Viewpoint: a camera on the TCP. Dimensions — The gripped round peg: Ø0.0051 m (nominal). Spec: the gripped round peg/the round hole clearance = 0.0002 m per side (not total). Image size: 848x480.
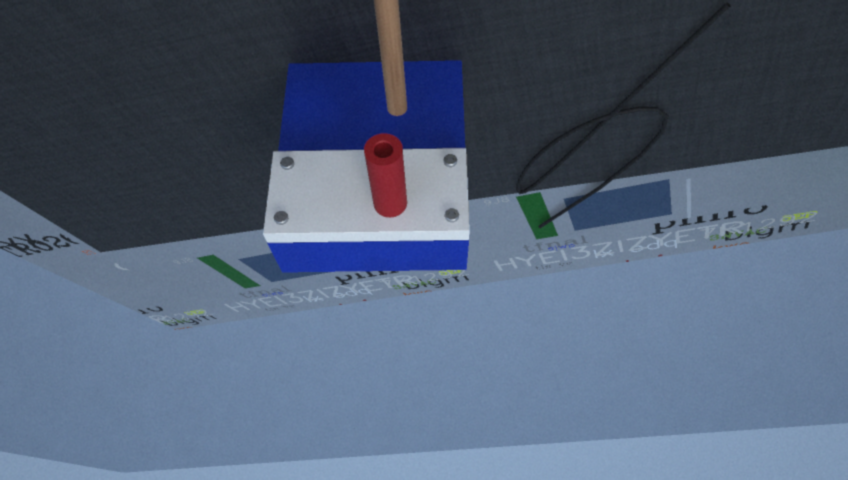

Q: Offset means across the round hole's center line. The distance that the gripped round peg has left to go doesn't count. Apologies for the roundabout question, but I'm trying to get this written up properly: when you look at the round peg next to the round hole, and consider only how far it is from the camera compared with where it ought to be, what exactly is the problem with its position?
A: It's too close to the camera
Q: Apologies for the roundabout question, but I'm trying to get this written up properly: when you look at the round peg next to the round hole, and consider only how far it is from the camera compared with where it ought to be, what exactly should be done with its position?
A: Move it farther from the camera
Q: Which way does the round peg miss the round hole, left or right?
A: right
